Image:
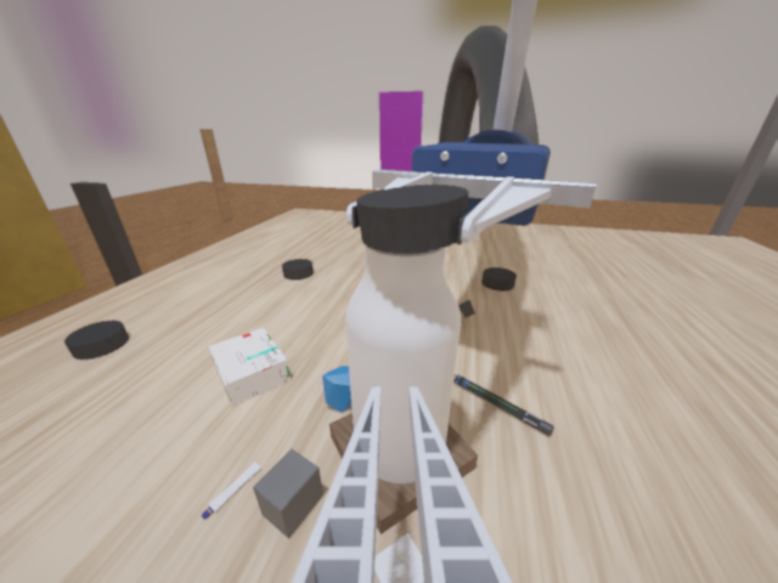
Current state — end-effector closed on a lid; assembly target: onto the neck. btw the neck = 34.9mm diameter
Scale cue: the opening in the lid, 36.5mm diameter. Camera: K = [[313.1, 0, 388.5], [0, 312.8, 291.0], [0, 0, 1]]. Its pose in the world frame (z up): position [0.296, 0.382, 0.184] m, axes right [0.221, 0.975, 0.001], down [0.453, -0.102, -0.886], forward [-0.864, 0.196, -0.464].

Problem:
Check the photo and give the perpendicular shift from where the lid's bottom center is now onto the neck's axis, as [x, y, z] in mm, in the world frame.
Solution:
[-7.0, -1.6, 0.0]
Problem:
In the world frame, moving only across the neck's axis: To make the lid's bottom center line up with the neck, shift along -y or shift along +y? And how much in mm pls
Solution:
-y, 1.6 mm
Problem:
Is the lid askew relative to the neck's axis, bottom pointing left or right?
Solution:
right
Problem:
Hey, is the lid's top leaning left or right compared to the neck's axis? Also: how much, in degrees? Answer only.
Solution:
left, 5 degrees
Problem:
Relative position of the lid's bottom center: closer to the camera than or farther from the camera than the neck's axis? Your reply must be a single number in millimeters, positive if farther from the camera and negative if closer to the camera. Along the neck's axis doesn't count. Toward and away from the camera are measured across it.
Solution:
-6.2
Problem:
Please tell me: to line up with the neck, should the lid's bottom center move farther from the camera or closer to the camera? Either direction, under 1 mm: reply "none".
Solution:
farther
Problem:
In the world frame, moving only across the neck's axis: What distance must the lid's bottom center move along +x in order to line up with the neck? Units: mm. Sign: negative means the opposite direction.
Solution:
-7.0
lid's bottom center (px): (413,234)
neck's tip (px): (404,240)
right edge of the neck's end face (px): (444,241)
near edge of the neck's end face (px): (403,254)
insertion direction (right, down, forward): [0.00, 0.89, 0.46]
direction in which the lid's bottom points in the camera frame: [0.09, 0.88, 0.46]
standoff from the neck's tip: 4.7 mm
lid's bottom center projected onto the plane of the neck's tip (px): (413,245)
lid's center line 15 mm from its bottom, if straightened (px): (415,196)
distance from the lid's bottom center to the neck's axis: 7.2 mm
